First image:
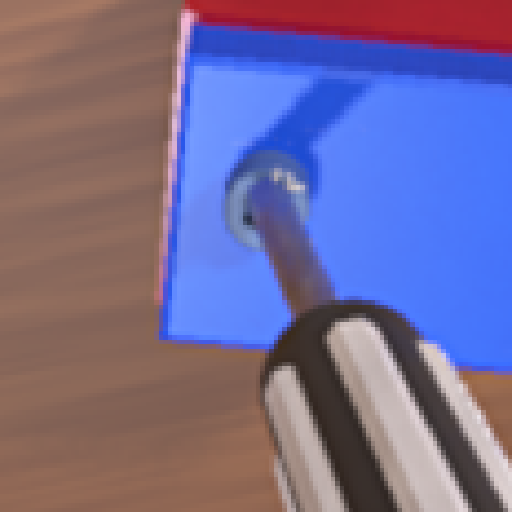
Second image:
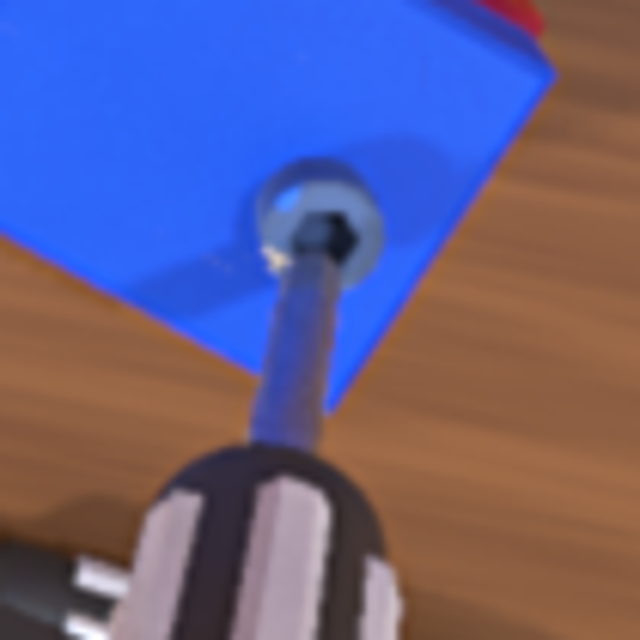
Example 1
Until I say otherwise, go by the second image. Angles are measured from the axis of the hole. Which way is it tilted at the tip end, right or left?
right
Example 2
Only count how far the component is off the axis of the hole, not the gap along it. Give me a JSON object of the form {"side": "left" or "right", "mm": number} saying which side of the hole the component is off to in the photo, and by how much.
{"side": "left", "mm": 2}
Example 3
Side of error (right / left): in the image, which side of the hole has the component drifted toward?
Left
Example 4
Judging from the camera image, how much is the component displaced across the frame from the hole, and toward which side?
2 mm toward the left
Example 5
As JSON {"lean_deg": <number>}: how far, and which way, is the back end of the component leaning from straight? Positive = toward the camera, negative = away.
{"lean_deg": 3.7}
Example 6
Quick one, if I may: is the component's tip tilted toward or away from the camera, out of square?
Away
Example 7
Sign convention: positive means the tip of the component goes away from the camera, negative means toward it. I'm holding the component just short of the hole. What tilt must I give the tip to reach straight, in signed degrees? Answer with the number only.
-3.7
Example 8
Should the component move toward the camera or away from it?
toward
